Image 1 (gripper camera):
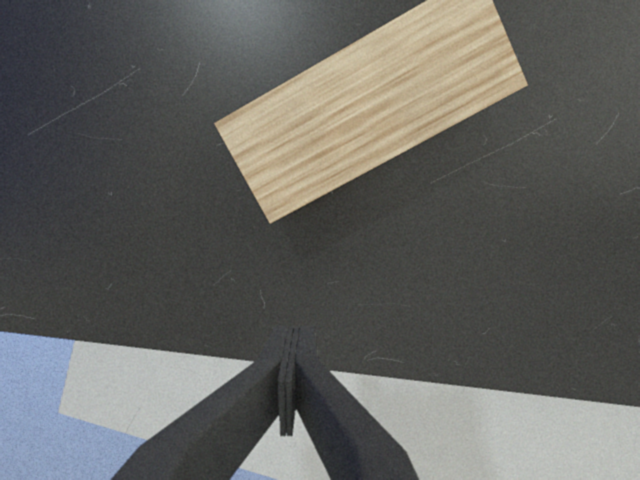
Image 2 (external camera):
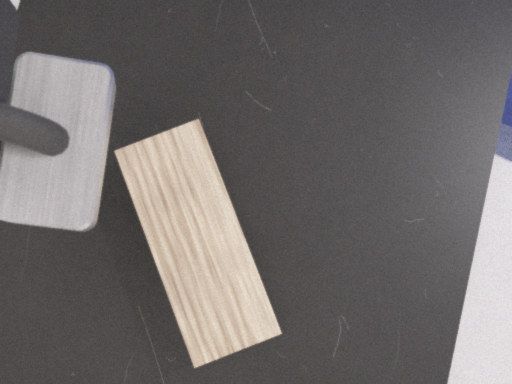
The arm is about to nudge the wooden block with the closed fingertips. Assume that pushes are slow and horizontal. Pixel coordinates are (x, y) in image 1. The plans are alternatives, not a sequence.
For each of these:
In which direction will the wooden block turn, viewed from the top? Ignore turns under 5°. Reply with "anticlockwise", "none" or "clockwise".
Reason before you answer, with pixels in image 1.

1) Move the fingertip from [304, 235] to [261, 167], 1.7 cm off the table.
Center of mass: [363, 114]
Looking along the push, its line passes 7.5 cm left of the center of mass.
Pushing on the left turns it clockwise.
Answer: clockwise

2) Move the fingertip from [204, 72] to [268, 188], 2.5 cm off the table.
Center of mass: [363, 114]
Looking along the push, its line passes 7.7 cm right of the center of mass.
Pushing on the right turns it counterclockwise.
Answer: anticlockwise

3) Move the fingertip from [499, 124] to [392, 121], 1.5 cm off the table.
Center of mass: [363, 114]
Looking along the push, its line passes 0.2 cm left of the center of mass.
The fingertip meets that side 60° from head-on, so it slides along it, and the force ends up right of the center of mass.
That turns it counterclockwise.
Answer: anticlockwise

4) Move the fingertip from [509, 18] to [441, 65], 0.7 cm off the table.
Center of mass: [363, 114]
The line of the push goes through the center of mass.
That leaves almost no lever to turn it.
Answer: none

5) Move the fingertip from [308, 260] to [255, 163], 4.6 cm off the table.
Center of mass: [363, 114]
Looking along the push, its line passes 7.3 cm left of the center of mass.
Pushing on the left turns it clockwise.
Answer: clockwise

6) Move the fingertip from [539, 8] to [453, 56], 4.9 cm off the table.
Center of mass: [363, 114]
Looking along the push, its line passes 0.1 cm right of the center of mass.
That leaves almost no lever to turn it.
Answer: none

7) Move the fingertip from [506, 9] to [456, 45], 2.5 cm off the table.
Center of mass: [363, 114]
Looking along the push, its line passes 0.1 cm right of the center of mass.
That leaves almost no lever to turn it.
Answer: none

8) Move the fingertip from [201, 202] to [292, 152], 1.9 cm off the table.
Center of mass: [363, 114]
Looking along the push, its line passes 0.2 cm left of the center of mass.
That leaves almost no lever to turn it.
Answer: none
